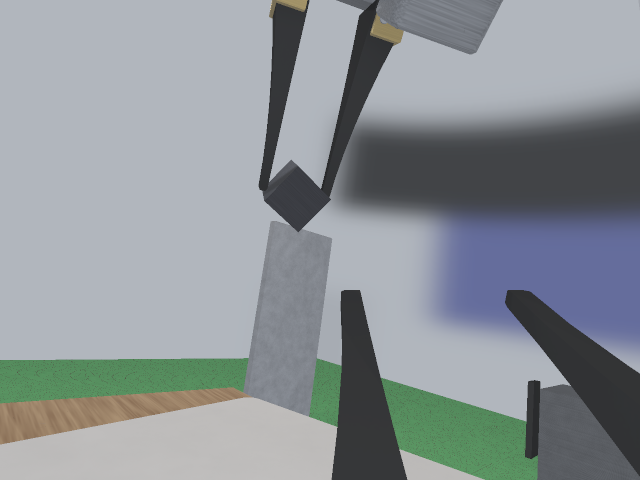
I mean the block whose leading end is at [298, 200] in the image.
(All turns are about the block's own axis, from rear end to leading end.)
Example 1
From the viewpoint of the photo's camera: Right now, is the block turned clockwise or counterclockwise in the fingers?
Clockwise

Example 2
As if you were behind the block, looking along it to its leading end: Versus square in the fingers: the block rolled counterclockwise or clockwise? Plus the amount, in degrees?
32 degrees counterclockwise

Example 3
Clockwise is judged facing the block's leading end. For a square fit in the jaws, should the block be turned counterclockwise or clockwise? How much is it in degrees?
32 degrees counterclockwise

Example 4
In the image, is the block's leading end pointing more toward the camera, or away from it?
Toward
